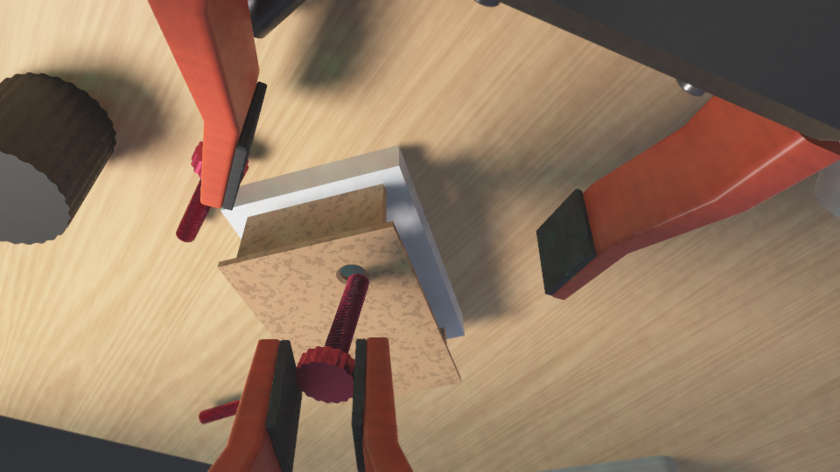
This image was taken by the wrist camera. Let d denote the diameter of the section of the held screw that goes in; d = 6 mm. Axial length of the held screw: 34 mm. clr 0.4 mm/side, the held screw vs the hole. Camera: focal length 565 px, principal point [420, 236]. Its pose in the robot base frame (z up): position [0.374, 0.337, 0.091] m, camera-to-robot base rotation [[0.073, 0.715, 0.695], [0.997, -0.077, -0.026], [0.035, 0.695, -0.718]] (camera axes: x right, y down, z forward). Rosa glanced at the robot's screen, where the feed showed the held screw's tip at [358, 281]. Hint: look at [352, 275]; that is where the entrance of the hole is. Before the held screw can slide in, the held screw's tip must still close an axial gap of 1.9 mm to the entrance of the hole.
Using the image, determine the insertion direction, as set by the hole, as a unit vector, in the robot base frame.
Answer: [0.00, 0.00, -1.00]
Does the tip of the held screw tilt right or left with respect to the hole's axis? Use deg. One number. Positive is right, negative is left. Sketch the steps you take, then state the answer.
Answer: Tip at [358, 281]
30 mm back along its center line: [330, 368]
If it were straight, that would be at [353, 378]
The difference has a component of 23.8 px left
At about 4.41 px/mm, that's 23.8 / 4.41 = 5.4 mm
Its back end leans asin(5.4 / 30) = 10° that way, so its tip points right
Answer: 10
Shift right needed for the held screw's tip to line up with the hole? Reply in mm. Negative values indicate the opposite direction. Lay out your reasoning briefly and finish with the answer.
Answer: Tip at [358, 281], hole at [352, 275]
Gap along the axis ≈ 1.9 mm
Pushed straight in, it lands at [359, 275]
Its miss has a component of 7.0 px right
Scale that way ≈ 3.71 px/mm
Offset = 7.0 / 3.71 = 1.9 mm
Answer: -1.9
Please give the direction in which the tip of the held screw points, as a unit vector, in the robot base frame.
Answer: [0.13, 0.16, -0.98]
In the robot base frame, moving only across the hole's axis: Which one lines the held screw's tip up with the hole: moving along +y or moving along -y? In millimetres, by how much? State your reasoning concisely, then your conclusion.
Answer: Move right ≈ -1.9 mm, along [0.19, 0.98, 0.00]
Move farther from the camera ≈ -0.1 mm, along [0.98, -0.19, 0.00]
y: -1.9 × 0.98 + -0.1 × -0.19 = -1.8 mm
Answer: 1.8 mm -y
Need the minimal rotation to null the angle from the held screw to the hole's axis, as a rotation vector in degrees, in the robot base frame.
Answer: [-9, 8, 0]
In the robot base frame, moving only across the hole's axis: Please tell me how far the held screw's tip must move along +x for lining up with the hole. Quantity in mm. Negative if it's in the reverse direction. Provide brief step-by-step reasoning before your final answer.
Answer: Move right ≈ -1.9 mm, along [0.19, 0.98, 0.00]
Move farther from the camera ≈ -0.1 mm, along [0.98, -0.19, 0.00]
x: -1.9 × 0.19 + -0.1 × 0.98 = -0.5 mm
Answer: -0.5
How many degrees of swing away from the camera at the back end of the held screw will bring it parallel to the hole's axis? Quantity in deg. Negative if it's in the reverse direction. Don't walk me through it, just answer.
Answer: 6
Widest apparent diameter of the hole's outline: 25 px
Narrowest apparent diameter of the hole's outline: 17 px
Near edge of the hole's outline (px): [352, 266]
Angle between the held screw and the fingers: 12°
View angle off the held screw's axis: 44°
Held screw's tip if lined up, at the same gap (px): [351, 280]
